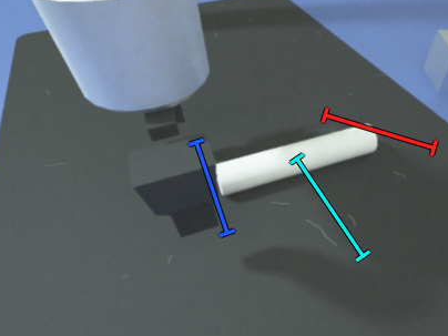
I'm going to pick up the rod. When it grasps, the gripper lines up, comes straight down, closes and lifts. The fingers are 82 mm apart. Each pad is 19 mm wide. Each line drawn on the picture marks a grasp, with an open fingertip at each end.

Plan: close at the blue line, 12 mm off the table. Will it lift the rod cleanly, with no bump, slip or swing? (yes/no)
yes
